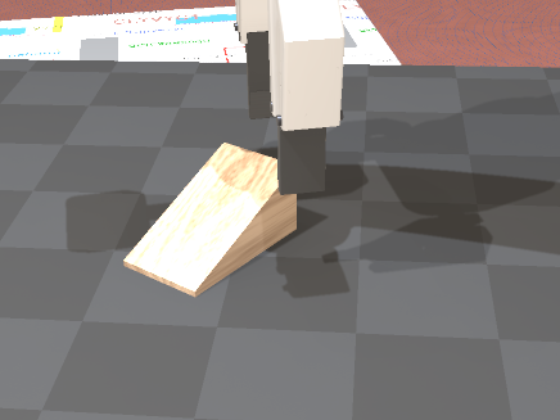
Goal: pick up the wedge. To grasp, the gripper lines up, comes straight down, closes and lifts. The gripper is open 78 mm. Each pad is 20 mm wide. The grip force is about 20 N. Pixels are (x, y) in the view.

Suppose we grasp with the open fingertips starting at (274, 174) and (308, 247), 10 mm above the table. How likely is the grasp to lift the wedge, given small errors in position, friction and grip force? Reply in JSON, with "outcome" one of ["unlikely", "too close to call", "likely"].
{"outcome": "unlikely"}
